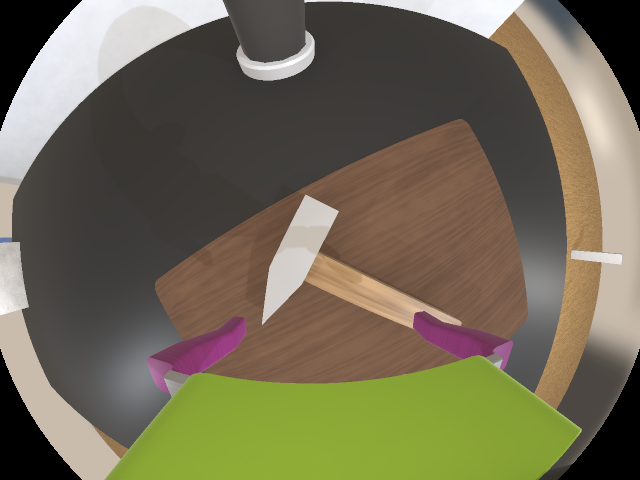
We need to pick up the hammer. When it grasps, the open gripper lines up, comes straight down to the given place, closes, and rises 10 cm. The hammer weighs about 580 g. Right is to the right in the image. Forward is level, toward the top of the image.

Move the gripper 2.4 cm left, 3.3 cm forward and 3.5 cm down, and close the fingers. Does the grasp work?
No.
